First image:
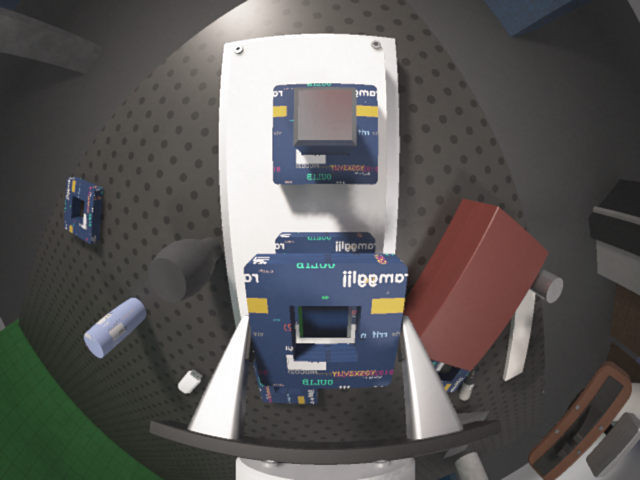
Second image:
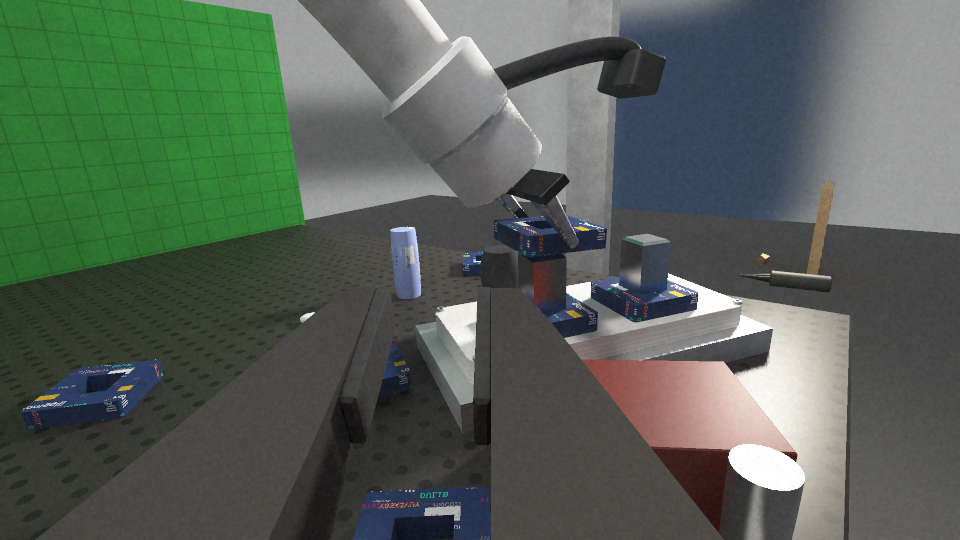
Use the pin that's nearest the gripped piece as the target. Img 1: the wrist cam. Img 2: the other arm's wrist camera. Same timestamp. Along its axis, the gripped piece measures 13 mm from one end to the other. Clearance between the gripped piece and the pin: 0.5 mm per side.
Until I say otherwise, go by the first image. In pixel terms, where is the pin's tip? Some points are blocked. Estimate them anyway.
(325, 318)

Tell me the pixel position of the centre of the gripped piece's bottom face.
(325, 318)

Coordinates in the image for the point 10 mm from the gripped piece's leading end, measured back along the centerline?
(325, 331)

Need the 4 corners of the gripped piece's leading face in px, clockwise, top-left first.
(252, 253), (398, 253), (384, 367), (266, 367)

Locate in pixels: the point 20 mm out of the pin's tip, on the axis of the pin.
(325, 345)

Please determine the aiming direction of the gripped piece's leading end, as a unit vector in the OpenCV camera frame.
[0.00, -0.24, 0.97]

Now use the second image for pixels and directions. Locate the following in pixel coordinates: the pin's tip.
(541, 253)

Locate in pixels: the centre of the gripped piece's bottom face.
(547, 243)

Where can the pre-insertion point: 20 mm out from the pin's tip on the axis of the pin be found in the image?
(541, 224)

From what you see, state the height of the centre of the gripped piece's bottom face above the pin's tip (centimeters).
0.67 cm

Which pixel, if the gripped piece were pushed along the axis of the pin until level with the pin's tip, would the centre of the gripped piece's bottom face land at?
(547, 252)

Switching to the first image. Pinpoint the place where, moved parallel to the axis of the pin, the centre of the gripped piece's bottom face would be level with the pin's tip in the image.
(325, 311)

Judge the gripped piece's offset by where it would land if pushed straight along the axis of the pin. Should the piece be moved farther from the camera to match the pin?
Yes

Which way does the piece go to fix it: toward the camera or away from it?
Away from the camera, 4.2 mm.

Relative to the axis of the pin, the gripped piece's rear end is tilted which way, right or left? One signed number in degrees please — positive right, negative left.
0

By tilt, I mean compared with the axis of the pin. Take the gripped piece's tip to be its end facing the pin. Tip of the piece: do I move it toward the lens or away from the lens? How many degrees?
Toward the lens, 2°

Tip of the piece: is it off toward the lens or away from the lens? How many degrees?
Away from the lens, 2°
